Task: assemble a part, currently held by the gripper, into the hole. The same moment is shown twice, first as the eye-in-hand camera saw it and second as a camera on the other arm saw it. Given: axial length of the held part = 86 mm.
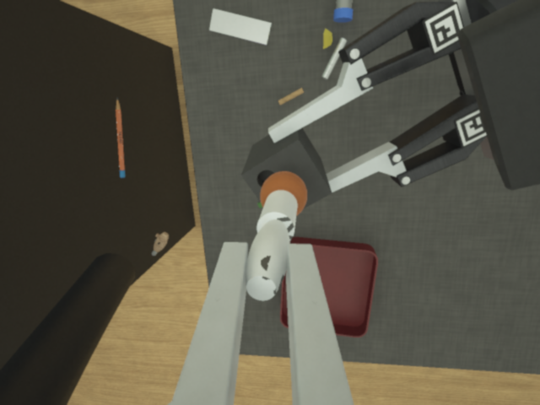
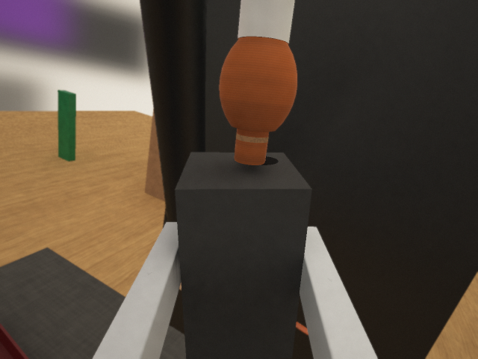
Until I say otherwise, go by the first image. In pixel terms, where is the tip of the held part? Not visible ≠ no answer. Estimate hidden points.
(287, 180)

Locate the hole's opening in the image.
(267, 179)

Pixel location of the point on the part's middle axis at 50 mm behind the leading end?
(276, 224)

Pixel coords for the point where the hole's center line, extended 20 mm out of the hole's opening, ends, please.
(264, 195)

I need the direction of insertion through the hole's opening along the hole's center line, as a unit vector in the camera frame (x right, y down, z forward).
[0.05, -0.43, 0.90]

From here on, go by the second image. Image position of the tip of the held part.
(249, 161)

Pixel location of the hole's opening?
(262, 160)

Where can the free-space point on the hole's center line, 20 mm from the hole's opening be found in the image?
(265, 96)

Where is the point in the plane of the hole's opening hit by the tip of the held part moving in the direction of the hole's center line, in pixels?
(249, 169)

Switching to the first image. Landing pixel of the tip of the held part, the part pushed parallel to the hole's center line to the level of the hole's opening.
(287, 178)

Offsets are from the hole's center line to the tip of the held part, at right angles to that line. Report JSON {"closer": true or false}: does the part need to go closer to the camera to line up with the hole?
{"closer": false}

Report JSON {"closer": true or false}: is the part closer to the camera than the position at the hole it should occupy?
{"closer": true}

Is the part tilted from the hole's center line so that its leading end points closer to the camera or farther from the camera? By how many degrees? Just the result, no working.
Farther, 2°

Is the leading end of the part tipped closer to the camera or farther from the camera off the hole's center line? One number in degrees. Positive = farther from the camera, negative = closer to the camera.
2

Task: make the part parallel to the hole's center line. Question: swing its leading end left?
Yes

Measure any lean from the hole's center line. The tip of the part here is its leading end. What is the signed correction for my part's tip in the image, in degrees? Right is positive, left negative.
-5°

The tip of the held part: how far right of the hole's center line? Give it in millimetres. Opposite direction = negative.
10

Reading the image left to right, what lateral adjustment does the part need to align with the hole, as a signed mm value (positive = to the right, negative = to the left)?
-10 mm
